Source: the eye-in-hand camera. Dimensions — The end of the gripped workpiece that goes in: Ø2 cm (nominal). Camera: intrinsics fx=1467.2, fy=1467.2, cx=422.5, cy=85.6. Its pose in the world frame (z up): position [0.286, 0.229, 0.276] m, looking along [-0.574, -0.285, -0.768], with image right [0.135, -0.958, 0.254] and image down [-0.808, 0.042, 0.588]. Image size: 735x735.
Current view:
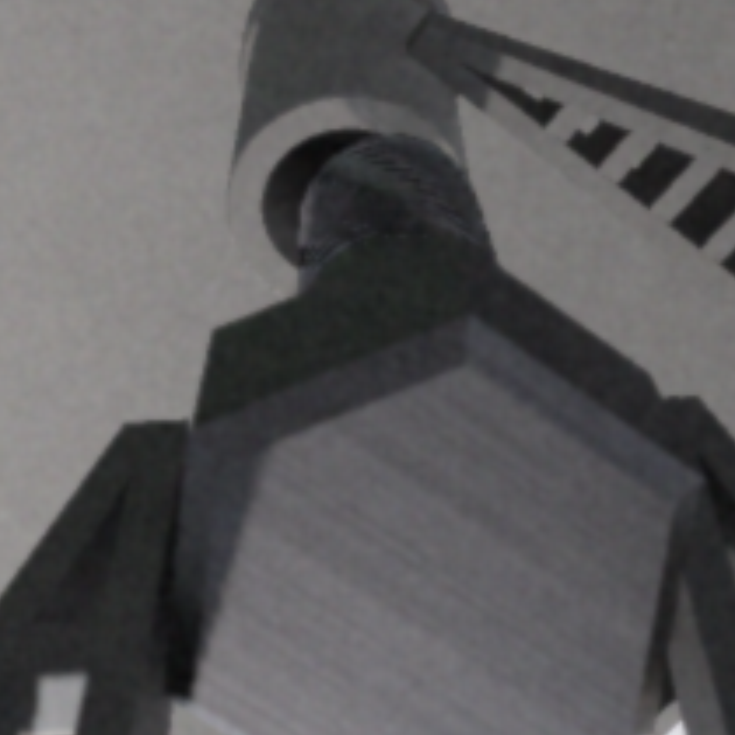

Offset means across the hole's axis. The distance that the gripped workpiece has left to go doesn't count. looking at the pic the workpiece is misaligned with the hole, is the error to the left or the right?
to the right
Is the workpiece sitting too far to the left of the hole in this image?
No
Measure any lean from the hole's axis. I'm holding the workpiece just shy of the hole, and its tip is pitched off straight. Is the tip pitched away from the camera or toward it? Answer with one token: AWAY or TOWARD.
AWAY
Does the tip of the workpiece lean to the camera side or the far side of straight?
It leans to the far side, by 10°.
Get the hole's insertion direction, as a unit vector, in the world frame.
[-0.22, -0.24, -0.95]
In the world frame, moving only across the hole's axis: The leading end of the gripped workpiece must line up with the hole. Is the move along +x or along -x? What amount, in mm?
-x, 4.5 mm
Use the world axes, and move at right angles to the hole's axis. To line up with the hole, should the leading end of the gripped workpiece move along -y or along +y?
+y
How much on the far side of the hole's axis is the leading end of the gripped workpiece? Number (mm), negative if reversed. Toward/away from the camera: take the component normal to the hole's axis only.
-4.0
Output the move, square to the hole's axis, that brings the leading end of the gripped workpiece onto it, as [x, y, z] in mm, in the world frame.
[-4.5, 4.2, 0.0]
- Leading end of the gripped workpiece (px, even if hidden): [391, 218]
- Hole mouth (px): [349, 208]
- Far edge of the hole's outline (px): [351, 284]
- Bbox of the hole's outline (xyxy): [261, 128, 437, 284]
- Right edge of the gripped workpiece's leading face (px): [473, 215]
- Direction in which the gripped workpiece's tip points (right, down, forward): [-0.05, -0.23, 0.97]
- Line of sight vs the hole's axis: 27°
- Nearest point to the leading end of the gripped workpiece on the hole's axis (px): [349, 251]
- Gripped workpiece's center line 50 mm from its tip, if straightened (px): [406, 518]
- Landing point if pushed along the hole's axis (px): [389, 176]
